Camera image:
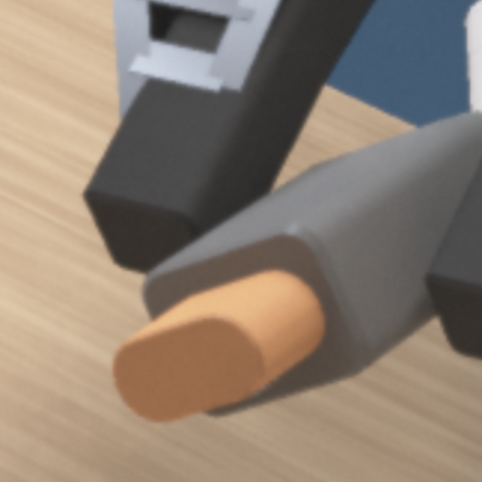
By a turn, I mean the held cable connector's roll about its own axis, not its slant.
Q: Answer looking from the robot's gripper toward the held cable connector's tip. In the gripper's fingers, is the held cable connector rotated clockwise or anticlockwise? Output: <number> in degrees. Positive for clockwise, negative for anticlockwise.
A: +30
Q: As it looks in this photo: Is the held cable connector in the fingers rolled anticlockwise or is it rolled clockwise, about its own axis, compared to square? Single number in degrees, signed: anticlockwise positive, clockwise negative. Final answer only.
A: +30
